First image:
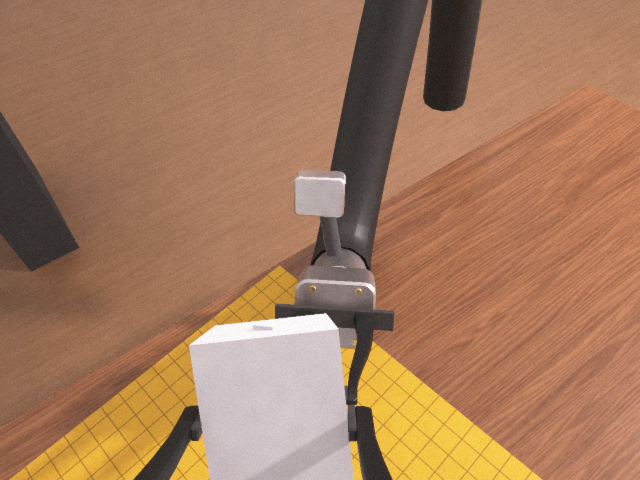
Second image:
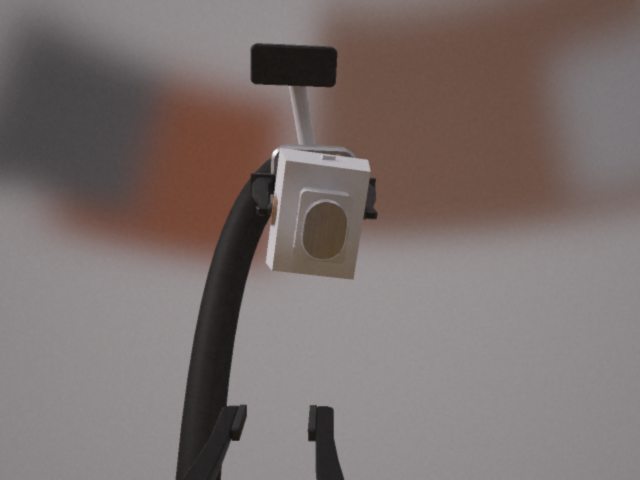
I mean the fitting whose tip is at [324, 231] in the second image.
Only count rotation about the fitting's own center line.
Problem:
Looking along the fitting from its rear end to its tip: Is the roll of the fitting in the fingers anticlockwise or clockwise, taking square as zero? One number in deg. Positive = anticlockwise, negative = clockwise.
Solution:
6
